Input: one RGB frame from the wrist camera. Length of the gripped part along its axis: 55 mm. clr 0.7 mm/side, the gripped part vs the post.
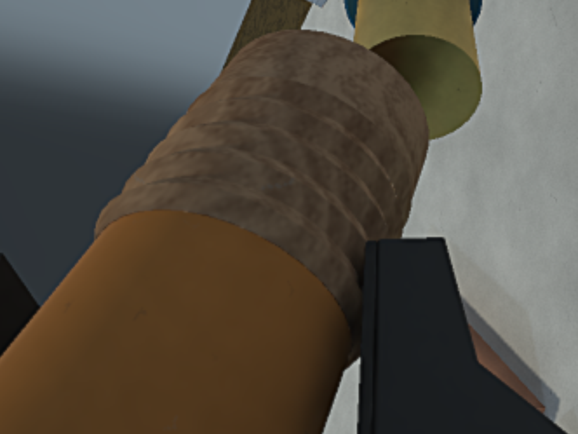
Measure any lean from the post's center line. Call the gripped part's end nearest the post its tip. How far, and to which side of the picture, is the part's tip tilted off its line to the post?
14° to the right
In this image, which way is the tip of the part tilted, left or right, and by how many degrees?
Right, 14 degrees
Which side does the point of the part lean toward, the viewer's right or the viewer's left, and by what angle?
The viewer's right, 14°
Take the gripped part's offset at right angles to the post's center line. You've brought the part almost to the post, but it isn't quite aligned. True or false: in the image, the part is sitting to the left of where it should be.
True
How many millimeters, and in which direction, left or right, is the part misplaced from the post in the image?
11 mm, left
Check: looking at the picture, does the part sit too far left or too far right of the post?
Too far left
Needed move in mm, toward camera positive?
2 mm
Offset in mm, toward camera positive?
-2 mm
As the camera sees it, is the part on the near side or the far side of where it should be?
the far side
